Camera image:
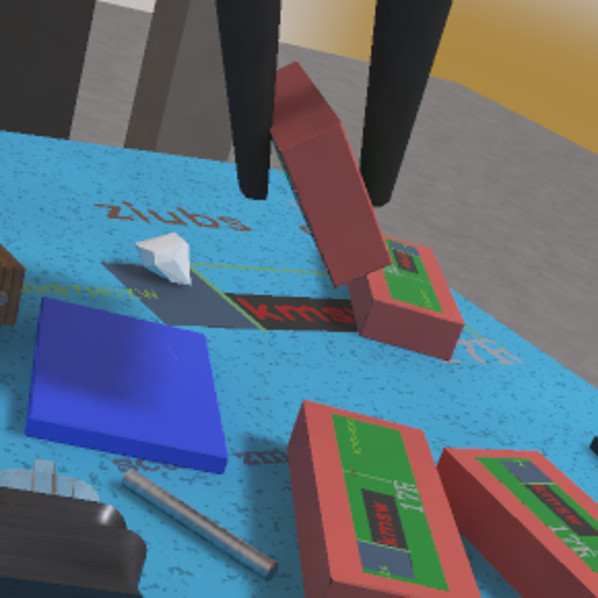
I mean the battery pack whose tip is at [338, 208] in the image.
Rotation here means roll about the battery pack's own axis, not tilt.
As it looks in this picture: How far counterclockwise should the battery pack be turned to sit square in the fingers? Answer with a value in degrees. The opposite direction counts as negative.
-27

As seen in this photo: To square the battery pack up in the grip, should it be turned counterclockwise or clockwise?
Clockwise

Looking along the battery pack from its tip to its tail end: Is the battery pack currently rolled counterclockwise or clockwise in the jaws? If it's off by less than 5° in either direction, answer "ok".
Counterclockwise
